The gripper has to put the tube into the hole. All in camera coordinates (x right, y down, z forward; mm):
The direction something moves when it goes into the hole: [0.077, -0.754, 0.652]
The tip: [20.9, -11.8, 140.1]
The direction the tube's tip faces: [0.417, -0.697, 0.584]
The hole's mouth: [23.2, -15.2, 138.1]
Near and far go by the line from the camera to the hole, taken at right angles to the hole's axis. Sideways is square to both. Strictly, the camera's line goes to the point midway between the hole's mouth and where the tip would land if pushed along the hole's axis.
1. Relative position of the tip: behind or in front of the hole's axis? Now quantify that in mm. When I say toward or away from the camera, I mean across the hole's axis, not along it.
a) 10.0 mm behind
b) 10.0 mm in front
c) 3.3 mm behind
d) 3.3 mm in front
c
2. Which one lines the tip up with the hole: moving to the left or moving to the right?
Right
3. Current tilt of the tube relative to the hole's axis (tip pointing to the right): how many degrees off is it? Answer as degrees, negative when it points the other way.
20
